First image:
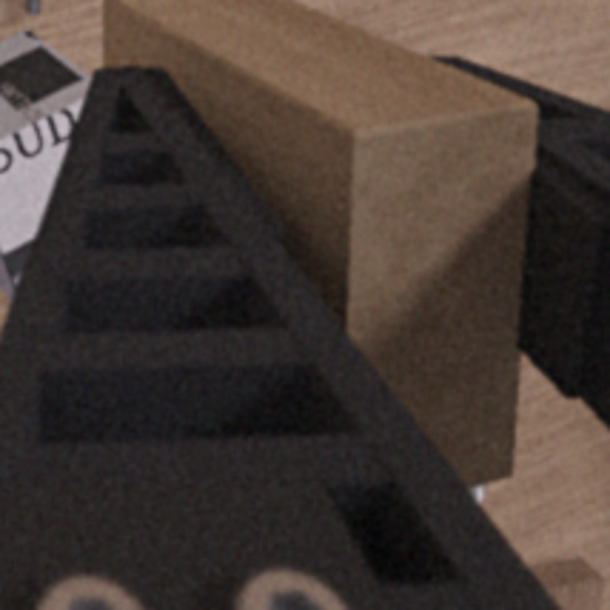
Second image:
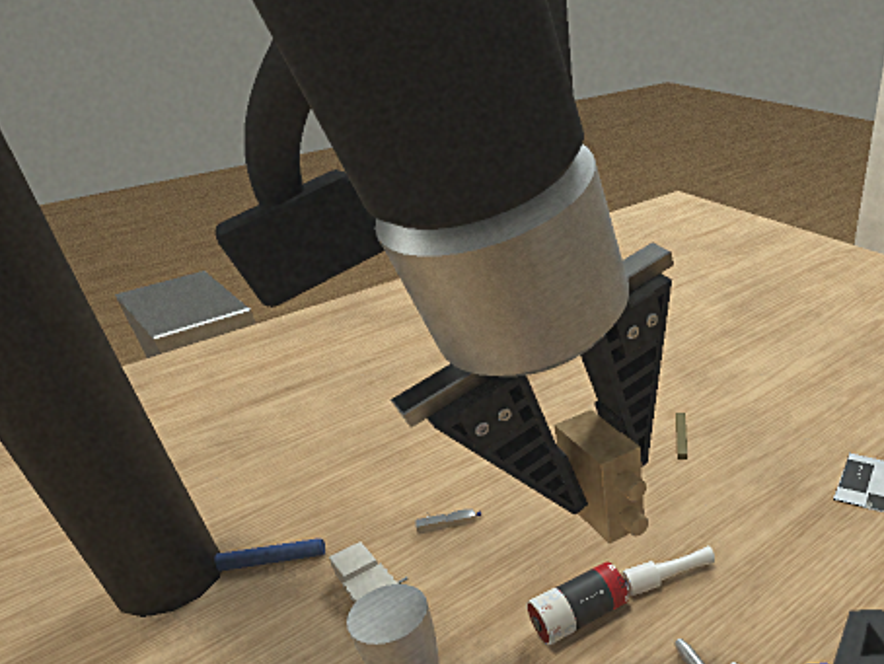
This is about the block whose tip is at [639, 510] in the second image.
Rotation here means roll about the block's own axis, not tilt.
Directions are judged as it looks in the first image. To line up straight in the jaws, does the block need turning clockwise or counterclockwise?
Clockwise
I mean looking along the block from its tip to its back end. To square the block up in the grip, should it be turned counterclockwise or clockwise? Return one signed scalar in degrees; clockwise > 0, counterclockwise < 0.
-14
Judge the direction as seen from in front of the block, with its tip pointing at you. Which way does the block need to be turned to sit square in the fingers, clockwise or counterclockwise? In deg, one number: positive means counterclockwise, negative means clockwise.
14
